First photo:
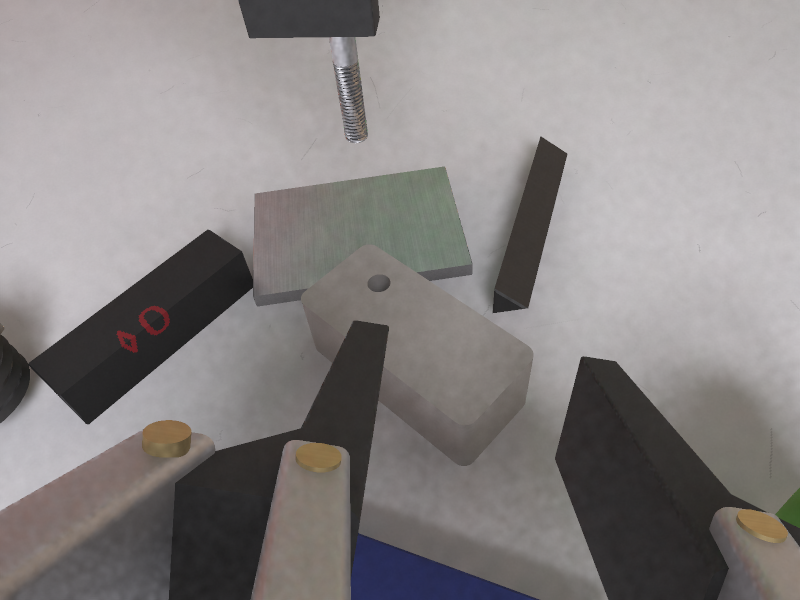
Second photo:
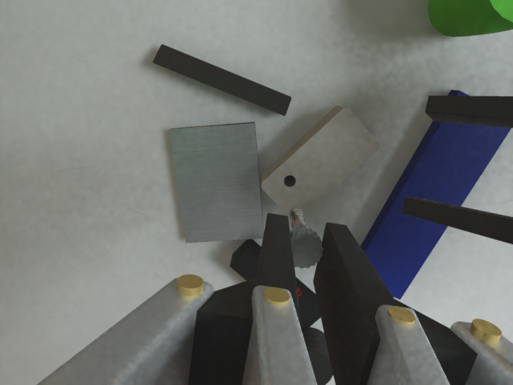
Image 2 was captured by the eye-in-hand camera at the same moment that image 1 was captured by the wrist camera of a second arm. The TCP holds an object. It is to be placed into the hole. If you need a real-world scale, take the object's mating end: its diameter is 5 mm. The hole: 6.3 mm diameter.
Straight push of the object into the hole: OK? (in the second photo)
Yes. It's lined up and straight, so push it straight in.
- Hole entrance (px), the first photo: (378, 283)
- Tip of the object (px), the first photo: (356, 136)
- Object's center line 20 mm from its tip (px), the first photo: (343, 48)
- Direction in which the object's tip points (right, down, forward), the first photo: [0.07, 0.62, 0.78]
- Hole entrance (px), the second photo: (289, 181)
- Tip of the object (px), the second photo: (296, 212)
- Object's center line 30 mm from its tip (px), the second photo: (302, 244)
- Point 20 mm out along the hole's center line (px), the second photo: (291, 192)
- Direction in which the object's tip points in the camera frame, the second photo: [0.03, -0.29, 0.96]
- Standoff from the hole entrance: 48.4 mm
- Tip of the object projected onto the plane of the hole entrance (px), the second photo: (289, 181)
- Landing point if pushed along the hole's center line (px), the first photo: (378, 283)
